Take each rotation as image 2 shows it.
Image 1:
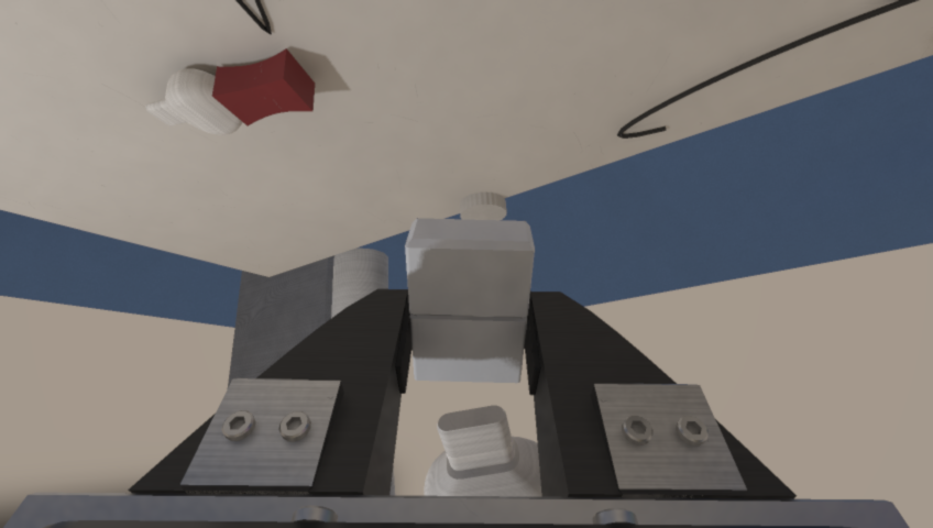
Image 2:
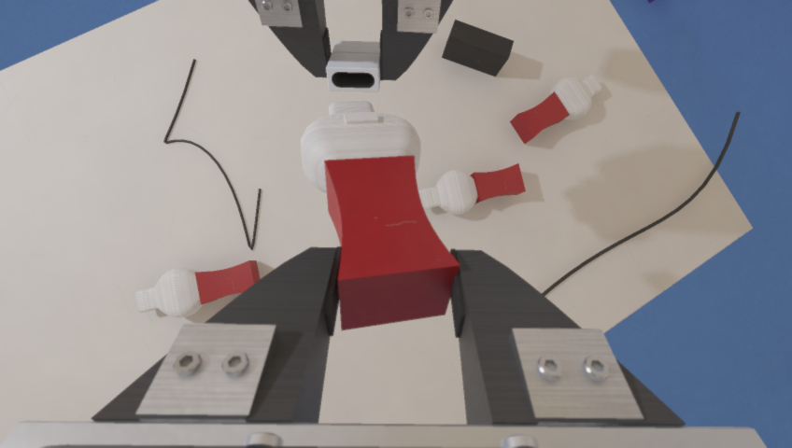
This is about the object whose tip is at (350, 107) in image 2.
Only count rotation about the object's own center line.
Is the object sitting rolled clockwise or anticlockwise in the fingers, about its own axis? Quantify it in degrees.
Clockwise, 3°
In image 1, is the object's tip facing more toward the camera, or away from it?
Toward
